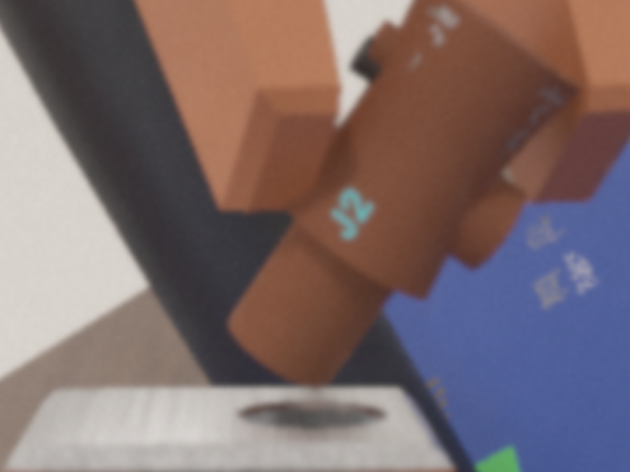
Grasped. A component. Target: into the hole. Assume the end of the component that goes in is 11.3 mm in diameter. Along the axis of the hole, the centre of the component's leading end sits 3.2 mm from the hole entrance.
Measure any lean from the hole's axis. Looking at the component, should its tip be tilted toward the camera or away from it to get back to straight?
toward
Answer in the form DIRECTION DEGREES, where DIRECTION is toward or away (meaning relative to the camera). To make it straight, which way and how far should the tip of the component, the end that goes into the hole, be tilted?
toward 8.9
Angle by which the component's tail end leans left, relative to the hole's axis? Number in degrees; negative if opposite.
-33.6
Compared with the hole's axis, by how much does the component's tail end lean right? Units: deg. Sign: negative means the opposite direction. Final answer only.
+33.6
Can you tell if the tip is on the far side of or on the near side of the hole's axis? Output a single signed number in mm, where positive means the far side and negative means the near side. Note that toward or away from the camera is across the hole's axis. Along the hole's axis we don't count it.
+12.8
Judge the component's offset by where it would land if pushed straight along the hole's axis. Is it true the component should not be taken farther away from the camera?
Yes
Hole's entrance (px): (311, 414)
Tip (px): (276, 354)
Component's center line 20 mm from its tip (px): (400, 177)
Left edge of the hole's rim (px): (242, 413)
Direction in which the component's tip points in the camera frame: [-0.54, 0.74, 0.40]
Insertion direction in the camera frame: [0.01, 0.95, 0.30]
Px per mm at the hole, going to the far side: 2.2
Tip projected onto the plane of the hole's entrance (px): (276, 388)
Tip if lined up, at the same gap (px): (312, 377)
